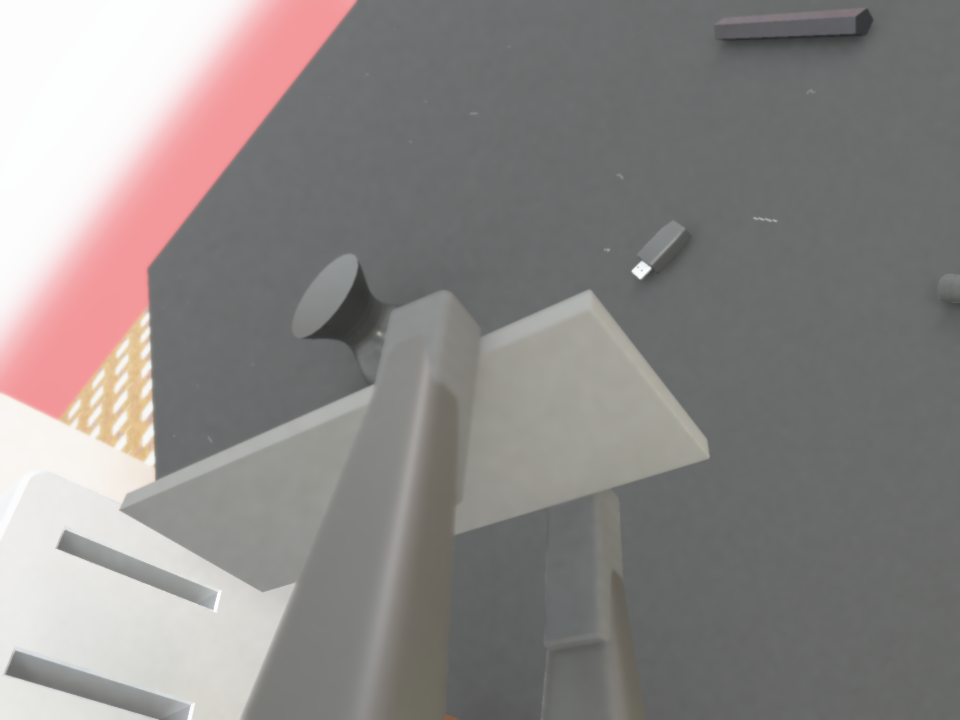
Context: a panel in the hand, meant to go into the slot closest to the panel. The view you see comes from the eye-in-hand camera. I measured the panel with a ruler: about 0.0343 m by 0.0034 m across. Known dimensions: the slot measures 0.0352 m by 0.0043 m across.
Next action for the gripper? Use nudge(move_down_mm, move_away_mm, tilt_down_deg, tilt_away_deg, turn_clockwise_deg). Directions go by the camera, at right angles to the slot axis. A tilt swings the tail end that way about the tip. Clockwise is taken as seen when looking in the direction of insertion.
nudge(-1.6, 3.0, -9, 0, -2)

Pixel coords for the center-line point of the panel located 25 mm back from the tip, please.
[289, 512]

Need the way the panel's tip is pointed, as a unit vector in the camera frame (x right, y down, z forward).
[-0.81, 0.34, 0.47]

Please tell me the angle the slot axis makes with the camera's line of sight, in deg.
35 degrees

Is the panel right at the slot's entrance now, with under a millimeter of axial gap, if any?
No

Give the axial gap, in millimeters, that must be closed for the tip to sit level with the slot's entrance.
22 mm

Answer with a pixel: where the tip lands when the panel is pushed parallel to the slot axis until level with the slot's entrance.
[137, 585]

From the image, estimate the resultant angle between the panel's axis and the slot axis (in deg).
9 degrees
